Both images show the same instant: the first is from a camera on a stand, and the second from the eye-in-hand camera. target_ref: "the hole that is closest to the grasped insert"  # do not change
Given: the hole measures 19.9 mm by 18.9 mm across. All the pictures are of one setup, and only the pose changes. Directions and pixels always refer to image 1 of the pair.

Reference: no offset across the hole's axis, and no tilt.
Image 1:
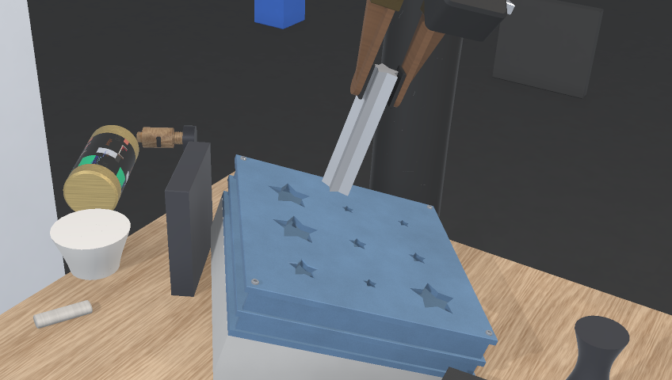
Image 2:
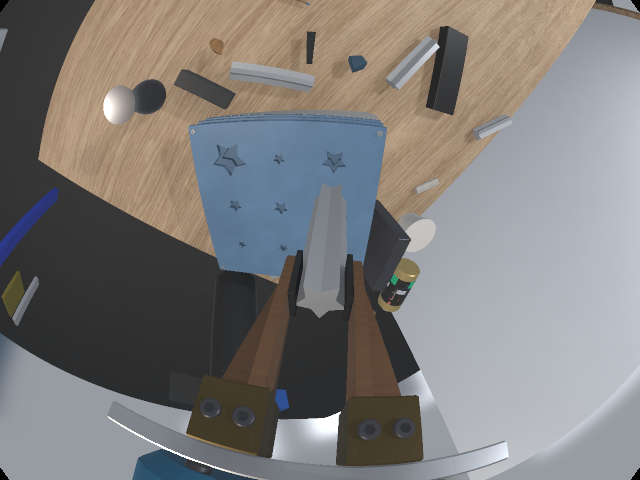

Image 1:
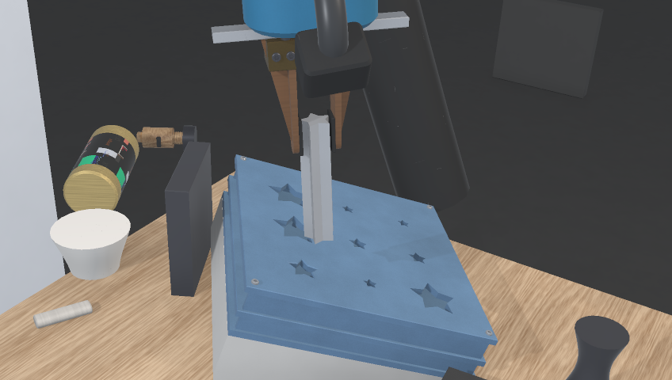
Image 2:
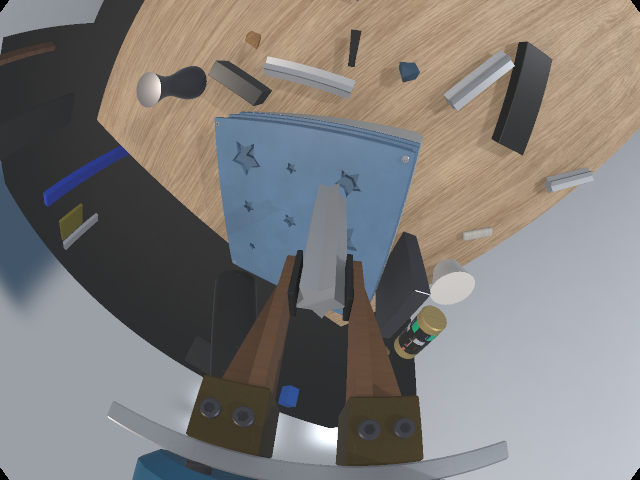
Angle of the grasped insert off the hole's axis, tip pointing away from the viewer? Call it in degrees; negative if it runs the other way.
+6.8
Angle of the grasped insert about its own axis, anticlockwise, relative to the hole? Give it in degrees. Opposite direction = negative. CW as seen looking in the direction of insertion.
+10.1
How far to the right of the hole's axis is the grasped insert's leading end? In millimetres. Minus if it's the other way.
+2.0
